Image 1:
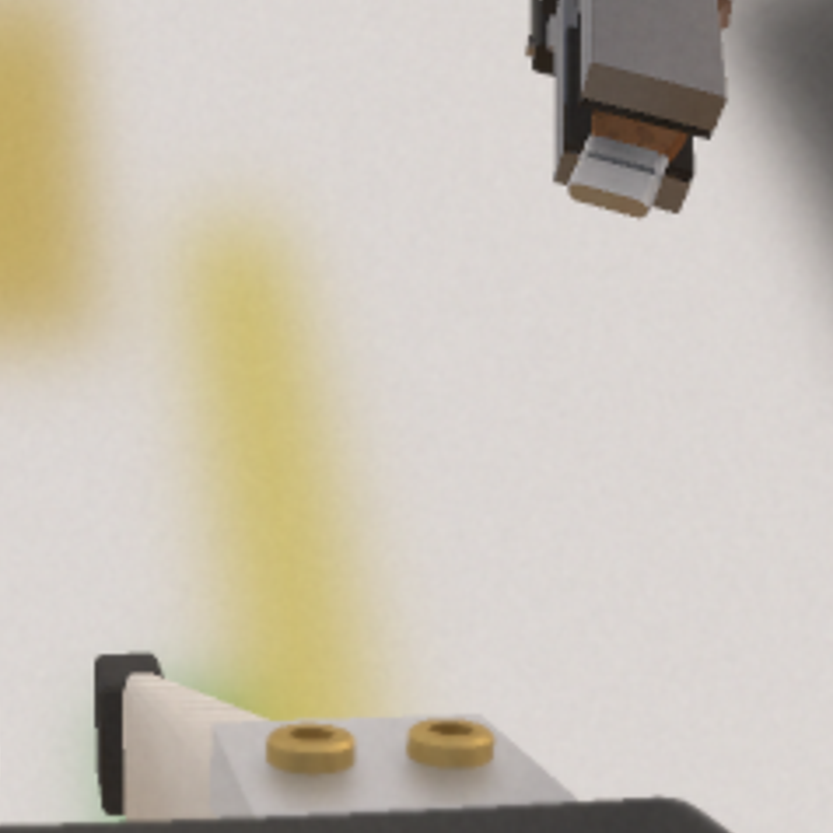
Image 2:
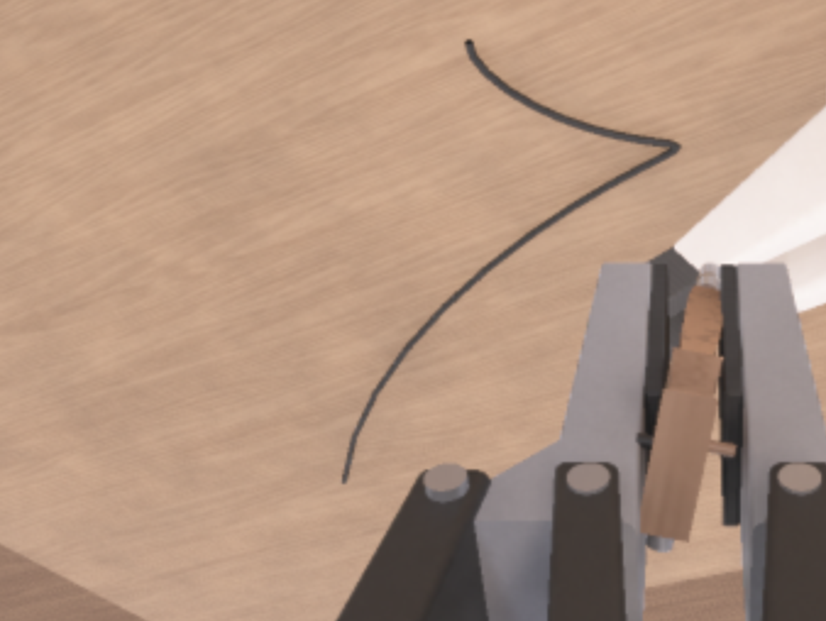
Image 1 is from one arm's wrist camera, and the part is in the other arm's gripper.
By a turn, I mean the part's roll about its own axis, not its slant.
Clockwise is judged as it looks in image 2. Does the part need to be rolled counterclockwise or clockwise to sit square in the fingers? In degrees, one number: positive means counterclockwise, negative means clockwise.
11
